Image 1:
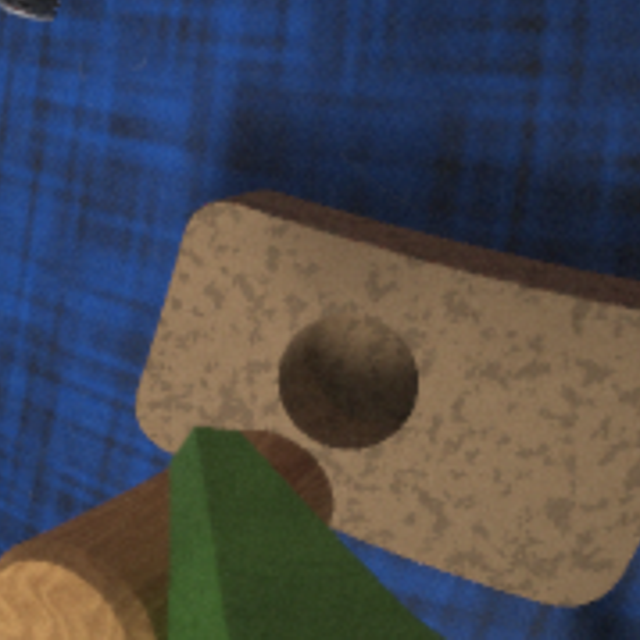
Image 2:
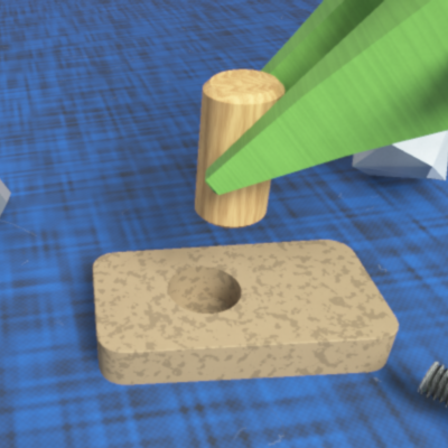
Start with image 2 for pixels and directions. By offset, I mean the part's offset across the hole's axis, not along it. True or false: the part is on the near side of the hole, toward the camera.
True

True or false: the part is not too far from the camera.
True

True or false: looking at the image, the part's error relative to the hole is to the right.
True

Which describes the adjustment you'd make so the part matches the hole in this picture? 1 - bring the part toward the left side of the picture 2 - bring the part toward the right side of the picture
1

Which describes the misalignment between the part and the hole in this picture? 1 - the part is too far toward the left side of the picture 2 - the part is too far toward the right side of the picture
2
